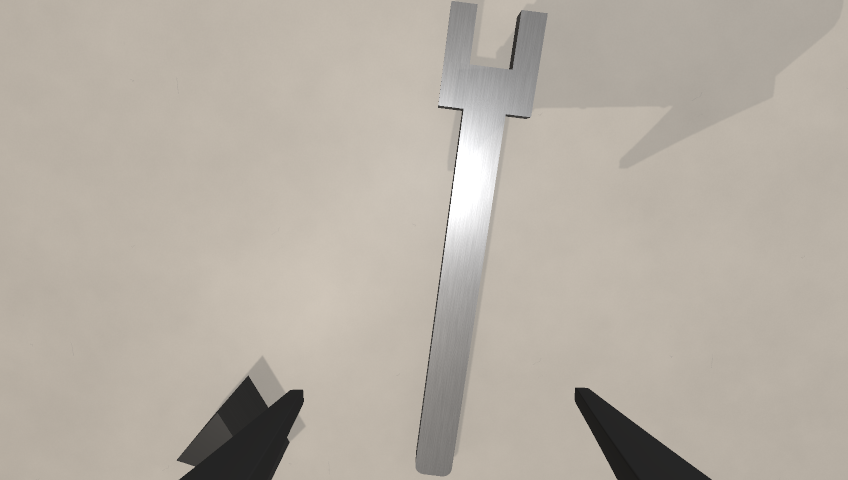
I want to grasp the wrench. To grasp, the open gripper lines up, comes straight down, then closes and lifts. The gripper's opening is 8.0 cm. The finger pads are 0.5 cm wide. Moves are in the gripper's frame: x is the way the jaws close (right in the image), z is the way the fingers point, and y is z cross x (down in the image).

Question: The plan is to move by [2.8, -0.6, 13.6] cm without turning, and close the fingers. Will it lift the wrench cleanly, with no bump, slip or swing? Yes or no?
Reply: Yes
